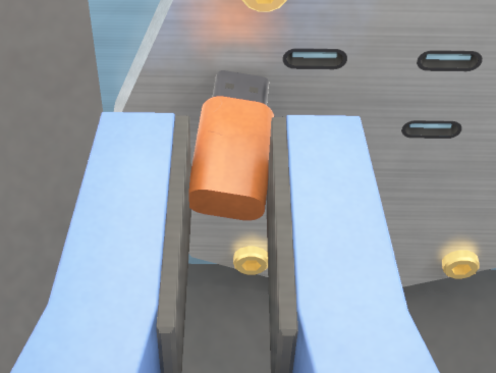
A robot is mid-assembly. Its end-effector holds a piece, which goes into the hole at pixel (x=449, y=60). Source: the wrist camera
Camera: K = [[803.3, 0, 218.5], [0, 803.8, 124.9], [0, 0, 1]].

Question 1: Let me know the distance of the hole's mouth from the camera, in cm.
12.7 cm
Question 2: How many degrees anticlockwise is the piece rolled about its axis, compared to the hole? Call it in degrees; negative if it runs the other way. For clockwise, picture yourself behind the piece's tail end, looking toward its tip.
-7
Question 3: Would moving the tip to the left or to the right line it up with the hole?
right
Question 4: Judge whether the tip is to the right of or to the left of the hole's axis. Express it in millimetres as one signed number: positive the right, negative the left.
-31
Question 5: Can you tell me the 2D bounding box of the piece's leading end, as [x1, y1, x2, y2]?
[216, 69, 269, 86]
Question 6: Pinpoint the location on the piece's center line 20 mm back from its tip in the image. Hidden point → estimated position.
(228, 180)
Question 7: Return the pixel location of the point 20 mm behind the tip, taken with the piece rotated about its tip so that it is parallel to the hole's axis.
(242, 173)
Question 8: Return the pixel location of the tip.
(242, 77)
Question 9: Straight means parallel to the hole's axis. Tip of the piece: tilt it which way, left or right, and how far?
6° to the left
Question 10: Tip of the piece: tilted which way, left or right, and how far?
6° to the right
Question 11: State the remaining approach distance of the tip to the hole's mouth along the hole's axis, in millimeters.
1 mm
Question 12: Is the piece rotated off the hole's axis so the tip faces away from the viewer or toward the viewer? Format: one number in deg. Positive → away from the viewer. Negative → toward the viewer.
-4
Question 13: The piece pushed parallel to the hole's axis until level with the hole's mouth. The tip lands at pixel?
(242, 75)
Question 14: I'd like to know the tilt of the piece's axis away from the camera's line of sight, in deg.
46 degrees
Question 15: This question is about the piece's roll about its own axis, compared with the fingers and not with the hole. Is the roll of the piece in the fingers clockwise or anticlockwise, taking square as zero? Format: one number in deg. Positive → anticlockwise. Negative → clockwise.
-6
